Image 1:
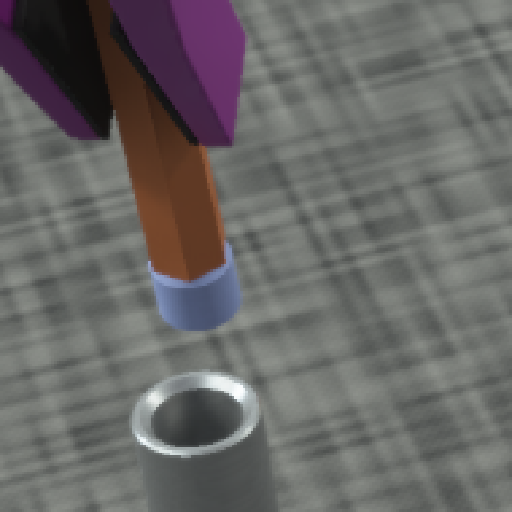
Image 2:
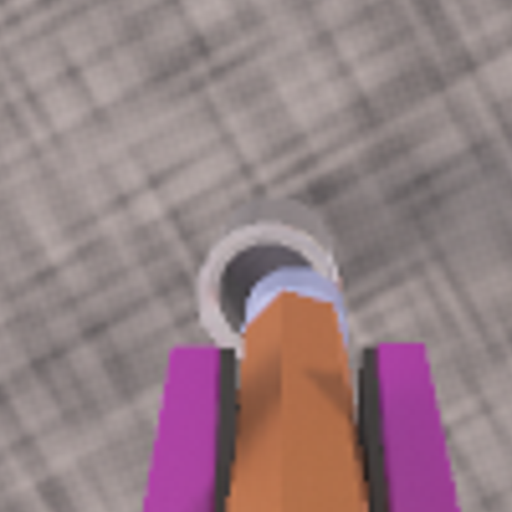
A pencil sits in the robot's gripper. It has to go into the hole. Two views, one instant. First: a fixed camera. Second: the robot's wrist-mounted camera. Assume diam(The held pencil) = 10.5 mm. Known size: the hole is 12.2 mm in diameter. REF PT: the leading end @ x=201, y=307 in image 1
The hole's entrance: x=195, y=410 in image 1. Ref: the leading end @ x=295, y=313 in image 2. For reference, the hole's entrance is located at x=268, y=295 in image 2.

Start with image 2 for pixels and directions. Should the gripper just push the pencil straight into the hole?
Not yet. Tilt the pencil's rear end 7 degrees up in the image, pivoting on its leading end. Shift the pencil 3 mm left. Then guide it straight in.
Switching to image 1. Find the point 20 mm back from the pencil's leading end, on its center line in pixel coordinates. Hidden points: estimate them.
x=174, y=190
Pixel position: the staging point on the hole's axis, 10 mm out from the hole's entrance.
x=184, y=350
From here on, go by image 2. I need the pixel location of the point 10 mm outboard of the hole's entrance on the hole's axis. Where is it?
x=267, y=308
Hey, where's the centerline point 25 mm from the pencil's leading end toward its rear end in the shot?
x=297, y=388
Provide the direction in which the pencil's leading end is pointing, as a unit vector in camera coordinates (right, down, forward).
[-0.02, -0.20, 0.98]
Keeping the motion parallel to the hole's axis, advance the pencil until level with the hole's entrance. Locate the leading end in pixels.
x=295, y=291
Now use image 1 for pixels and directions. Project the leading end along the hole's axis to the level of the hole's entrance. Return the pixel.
x=219, y=410
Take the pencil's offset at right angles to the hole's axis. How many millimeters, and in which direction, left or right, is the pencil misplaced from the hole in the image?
3 mm, right
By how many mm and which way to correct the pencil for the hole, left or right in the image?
3 mm left
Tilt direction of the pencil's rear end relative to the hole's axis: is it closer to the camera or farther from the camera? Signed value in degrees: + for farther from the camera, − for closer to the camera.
-6
